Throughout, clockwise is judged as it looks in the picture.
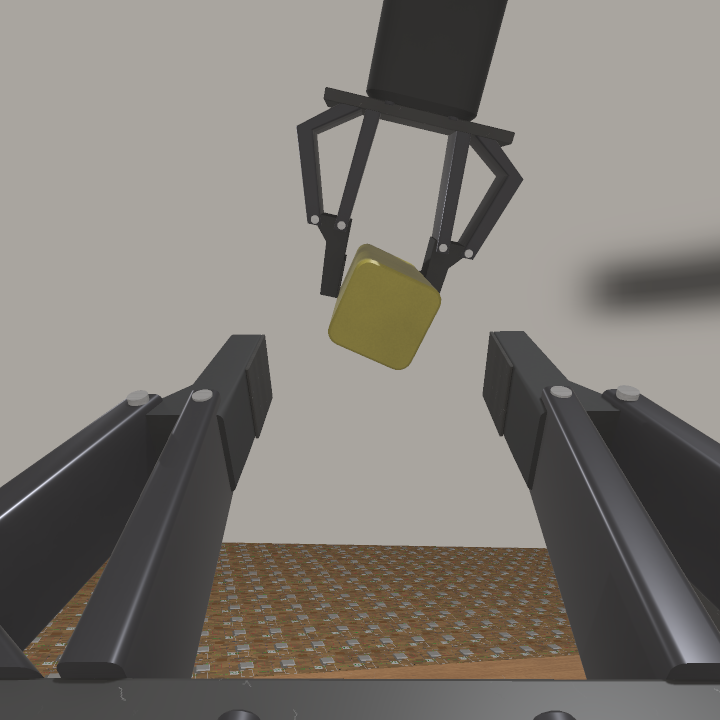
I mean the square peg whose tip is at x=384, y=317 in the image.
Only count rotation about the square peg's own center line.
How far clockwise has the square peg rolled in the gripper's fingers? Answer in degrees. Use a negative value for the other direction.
13
